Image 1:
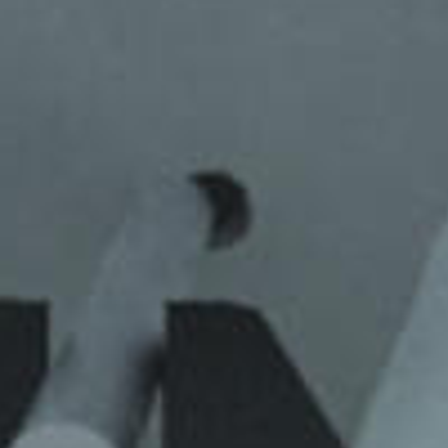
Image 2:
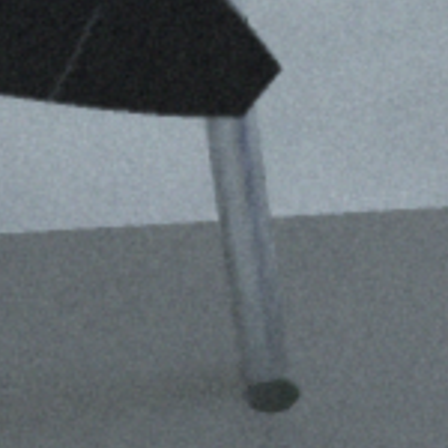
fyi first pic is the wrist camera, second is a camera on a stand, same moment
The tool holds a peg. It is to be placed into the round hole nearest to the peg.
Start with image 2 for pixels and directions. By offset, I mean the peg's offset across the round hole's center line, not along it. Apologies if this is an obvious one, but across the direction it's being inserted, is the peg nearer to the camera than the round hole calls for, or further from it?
further
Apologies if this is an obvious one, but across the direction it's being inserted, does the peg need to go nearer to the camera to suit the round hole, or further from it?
nearer
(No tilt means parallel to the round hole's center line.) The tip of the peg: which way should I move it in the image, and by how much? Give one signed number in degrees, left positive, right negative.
3°
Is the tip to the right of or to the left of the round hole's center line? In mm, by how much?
0 mm
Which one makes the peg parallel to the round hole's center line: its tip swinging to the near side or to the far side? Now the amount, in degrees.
Far side, 8 degrees
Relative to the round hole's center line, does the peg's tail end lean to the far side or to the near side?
Far side
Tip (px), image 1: (172,214)
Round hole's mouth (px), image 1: (209,213)
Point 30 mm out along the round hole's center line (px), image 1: (257,354)
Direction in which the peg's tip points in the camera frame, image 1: [0.14, -0.24, 0.96]
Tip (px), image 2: (264,368)
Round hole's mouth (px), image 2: (271,394)
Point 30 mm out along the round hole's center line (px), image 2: (250,123)
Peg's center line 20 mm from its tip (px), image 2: (238,176)
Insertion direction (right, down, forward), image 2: [0.11, 0.76, 0.64]
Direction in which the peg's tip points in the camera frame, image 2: [0.15, 0.84, 0.52]
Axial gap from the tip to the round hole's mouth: 1 mm
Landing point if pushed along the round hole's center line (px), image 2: (265,379)
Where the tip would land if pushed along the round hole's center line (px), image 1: (170,210)
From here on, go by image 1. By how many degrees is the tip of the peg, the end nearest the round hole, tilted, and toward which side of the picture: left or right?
8° to the right
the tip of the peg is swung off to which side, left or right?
right
